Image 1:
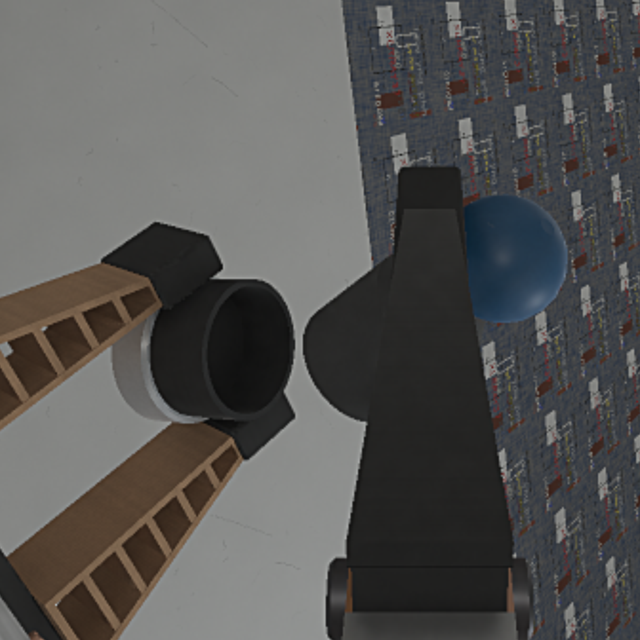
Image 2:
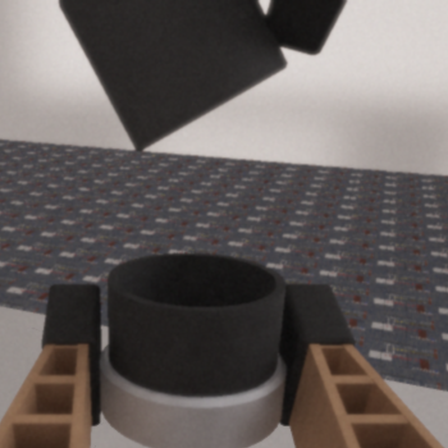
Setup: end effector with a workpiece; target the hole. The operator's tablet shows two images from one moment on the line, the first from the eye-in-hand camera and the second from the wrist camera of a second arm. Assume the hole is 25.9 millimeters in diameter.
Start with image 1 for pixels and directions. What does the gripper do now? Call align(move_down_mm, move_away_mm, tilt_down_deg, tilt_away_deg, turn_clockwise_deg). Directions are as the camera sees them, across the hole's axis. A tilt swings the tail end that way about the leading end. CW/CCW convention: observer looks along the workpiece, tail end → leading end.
align(-1.8, 0.7, 27, 15, 0)
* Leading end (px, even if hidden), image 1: (353, 363)
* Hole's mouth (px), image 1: (251, 349)
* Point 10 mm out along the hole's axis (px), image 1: (289, 350)
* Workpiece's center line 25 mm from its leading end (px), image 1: (438, 303)
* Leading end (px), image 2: (210, 111)
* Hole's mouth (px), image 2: (195, 278)
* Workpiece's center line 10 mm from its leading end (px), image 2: (178, 46)
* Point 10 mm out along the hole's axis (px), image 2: (198, 217)
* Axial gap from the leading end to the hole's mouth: 2.61 cm
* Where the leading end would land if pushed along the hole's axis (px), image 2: (201, 281)
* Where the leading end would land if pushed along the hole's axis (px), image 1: (248, 358)
